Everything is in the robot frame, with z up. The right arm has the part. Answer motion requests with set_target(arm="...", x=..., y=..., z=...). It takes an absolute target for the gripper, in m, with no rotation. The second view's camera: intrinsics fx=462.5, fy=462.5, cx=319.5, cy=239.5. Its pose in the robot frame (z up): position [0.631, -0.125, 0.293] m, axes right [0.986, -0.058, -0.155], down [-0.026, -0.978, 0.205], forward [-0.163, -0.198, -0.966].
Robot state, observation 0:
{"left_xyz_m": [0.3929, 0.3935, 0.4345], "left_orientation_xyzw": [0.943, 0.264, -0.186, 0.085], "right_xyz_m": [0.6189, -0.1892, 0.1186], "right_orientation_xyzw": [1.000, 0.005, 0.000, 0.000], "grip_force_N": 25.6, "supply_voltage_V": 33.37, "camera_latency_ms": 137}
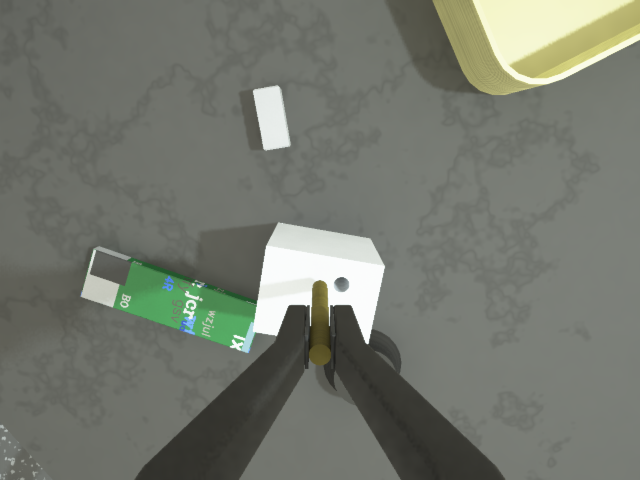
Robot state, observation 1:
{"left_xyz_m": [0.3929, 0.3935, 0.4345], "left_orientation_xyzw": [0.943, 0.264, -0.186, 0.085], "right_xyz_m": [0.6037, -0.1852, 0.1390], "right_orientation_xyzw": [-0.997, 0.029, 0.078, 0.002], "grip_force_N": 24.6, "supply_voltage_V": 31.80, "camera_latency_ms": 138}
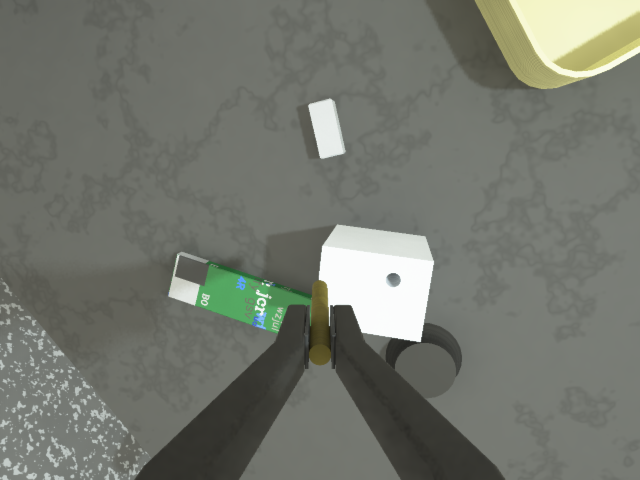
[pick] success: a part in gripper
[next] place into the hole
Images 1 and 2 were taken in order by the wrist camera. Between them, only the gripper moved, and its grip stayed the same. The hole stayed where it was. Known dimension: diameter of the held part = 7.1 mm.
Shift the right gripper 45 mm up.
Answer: set_target(arm="right", x=0.6037, y=-0.1852, z=0.1840)
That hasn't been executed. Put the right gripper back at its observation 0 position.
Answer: set_target(arm="right", x=0.6189, y=-0.1892, z=0.1186)
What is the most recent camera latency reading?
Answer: 138 ms
